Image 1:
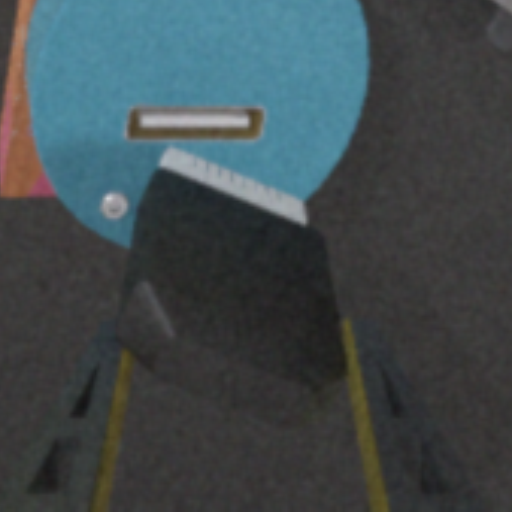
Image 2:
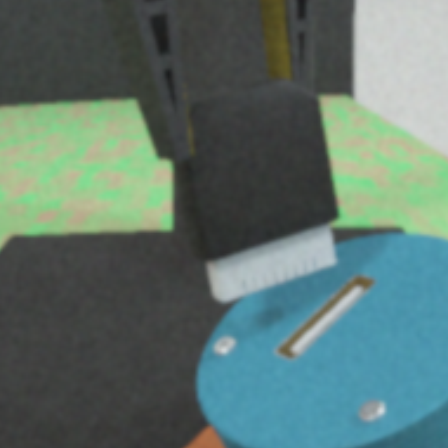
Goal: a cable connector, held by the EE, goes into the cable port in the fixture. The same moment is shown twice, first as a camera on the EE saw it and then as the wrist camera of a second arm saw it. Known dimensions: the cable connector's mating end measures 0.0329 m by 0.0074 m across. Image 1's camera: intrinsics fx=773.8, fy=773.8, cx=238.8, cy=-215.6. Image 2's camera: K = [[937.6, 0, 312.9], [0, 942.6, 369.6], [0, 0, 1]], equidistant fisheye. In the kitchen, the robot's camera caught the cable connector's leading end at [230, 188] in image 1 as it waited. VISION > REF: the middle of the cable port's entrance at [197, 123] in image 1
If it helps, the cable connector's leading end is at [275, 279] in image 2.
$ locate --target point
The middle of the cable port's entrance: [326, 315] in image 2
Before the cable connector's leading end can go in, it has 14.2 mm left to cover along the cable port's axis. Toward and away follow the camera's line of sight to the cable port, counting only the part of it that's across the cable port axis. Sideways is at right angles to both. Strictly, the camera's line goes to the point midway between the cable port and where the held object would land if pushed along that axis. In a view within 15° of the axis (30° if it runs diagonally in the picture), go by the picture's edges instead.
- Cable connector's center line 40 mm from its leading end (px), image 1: [232, 333]
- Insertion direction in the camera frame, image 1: [-0.31, -0.07, 0.95]
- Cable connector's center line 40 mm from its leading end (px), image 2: [245, 128]
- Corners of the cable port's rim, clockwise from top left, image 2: [274, 352], [357, 274], [376, 280], [293, 360]
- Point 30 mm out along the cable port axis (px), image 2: [285, 223]
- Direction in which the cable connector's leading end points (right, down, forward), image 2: [0.17, 0.89, 0.43]
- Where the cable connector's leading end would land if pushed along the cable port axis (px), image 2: [295, 320]
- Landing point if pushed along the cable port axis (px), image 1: [212, 154]
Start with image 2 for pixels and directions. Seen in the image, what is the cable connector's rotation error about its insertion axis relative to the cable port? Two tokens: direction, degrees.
clockwise 14
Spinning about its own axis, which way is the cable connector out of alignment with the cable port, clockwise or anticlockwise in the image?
It's out clockwise.
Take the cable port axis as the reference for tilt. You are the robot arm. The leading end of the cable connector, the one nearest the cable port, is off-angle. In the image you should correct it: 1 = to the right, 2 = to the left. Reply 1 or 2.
1
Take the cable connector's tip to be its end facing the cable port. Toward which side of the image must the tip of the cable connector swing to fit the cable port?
Right
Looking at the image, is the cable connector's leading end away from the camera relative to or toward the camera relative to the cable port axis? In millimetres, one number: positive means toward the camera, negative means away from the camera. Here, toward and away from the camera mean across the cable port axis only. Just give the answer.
-4
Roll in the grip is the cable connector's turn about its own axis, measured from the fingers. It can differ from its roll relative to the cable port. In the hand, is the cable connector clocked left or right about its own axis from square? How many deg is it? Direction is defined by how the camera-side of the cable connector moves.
Left, 24°
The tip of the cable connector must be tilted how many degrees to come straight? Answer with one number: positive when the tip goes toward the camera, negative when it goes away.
-12°
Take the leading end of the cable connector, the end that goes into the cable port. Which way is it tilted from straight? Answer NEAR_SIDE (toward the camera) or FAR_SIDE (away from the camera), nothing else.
NEAR_SIDE
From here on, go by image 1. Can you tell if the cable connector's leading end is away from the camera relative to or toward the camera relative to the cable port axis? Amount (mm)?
Away, 9 mm
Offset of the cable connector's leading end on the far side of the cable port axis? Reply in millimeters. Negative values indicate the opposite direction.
9
